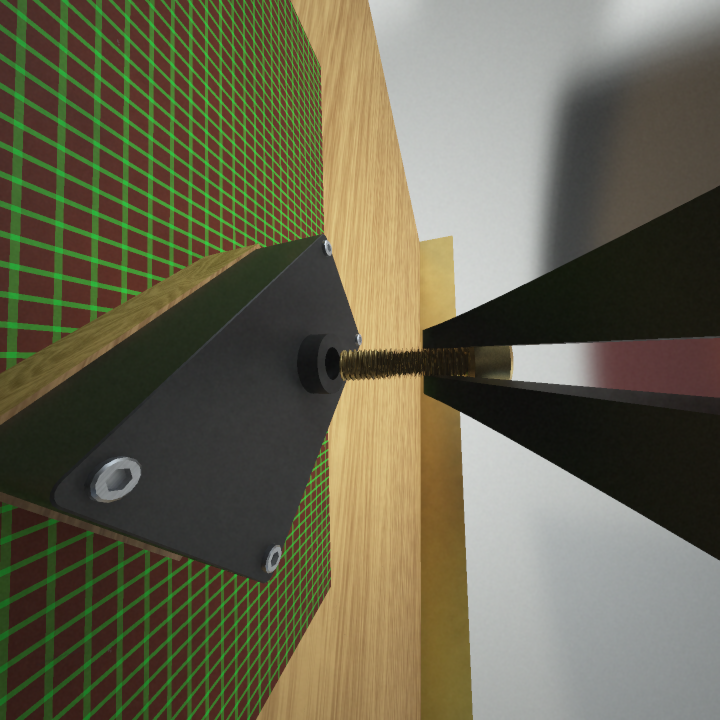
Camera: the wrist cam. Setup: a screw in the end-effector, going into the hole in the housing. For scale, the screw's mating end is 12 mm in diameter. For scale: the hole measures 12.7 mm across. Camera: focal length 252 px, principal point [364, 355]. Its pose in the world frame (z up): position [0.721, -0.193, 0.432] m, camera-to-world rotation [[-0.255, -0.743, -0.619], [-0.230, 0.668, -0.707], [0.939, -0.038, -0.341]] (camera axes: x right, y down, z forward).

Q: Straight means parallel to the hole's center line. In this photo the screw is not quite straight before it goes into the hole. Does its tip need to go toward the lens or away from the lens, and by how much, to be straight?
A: Away from the lens, 11°
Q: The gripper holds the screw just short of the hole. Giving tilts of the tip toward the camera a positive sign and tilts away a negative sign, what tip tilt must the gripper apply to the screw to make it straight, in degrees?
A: -11°
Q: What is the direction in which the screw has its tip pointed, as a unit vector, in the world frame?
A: [0.12, 0.14, -0.98]
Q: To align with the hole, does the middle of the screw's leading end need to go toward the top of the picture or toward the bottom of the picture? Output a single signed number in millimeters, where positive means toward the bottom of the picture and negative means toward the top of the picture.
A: -0.9
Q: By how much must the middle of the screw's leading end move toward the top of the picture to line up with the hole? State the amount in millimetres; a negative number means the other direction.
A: 0.9
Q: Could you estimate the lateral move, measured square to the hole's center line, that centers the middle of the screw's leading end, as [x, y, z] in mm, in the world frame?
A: [0.6, -0.7, 0.0]
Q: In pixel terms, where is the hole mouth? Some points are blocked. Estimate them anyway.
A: [333, 363]
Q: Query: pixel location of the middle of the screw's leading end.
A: [342, 365]
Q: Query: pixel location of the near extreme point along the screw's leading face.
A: [338, 365]
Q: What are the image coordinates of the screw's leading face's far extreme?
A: [346, 365]
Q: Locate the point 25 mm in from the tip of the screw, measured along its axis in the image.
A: [409, 362]
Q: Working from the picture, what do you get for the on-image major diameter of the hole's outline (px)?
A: 33
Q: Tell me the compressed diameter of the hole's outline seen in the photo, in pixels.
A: 15
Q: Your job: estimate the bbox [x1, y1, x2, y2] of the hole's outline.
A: [325, 347, 340, 379]
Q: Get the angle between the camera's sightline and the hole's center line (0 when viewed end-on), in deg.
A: 63
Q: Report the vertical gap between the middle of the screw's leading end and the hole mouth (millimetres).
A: 4.2
